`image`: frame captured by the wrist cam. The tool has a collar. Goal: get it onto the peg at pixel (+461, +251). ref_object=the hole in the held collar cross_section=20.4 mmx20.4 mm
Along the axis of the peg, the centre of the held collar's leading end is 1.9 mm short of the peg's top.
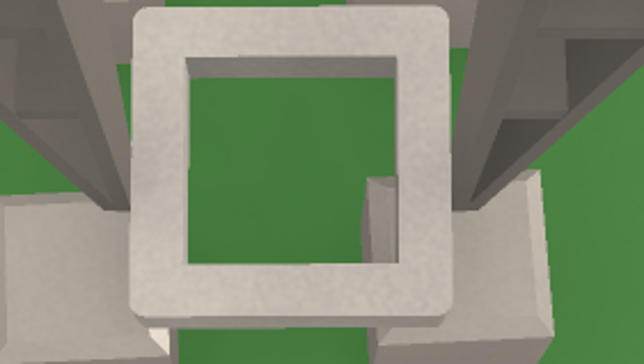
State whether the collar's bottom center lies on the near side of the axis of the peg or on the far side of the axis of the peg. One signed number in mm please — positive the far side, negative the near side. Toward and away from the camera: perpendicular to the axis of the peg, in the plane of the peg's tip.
4.2

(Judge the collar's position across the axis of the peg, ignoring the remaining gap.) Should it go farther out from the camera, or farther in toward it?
Farther in toward the camera, 4.2 mm.

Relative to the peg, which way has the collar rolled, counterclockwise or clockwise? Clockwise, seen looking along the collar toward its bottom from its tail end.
clockwise

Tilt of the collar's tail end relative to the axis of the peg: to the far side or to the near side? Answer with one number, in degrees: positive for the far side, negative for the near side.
-4
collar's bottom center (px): (291, 177)
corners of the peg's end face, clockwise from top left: (386, 187), (526, 180), (537, 315), (395, 322)
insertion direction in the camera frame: [0.00, 0.21, 0.98]
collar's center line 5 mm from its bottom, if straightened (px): (291, 159)
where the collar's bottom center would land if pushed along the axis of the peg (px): (291, 183)
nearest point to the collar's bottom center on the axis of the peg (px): (463, 245)
